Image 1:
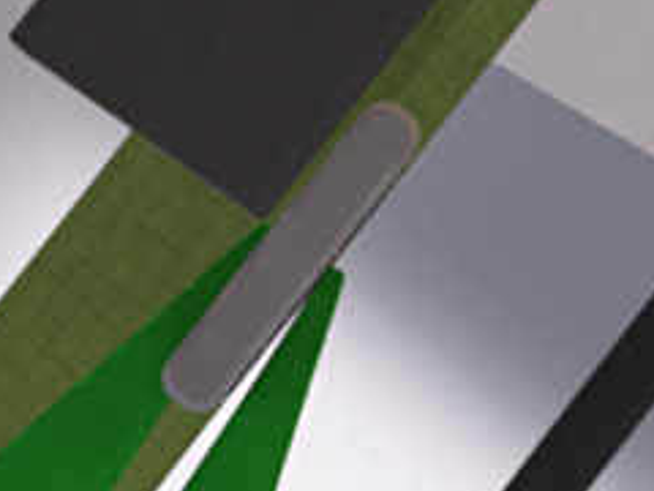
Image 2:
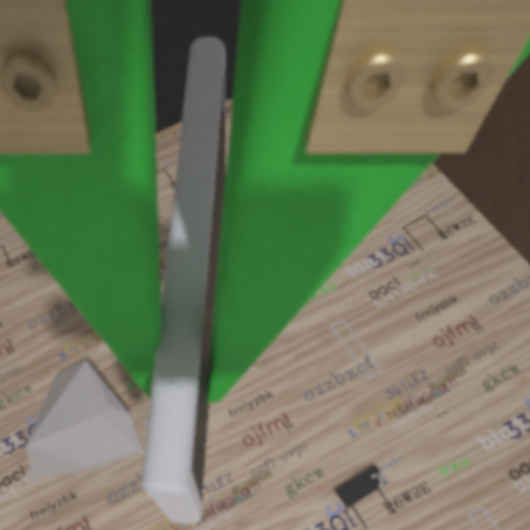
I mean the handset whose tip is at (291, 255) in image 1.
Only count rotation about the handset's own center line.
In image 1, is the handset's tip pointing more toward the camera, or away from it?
toward
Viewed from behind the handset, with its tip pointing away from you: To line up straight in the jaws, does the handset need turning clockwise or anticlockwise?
clockwise
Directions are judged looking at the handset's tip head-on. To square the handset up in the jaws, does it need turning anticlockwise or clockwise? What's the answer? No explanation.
anticlockwise
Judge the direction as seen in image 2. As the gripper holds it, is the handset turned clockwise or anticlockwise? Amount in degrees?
5° anticlockwise
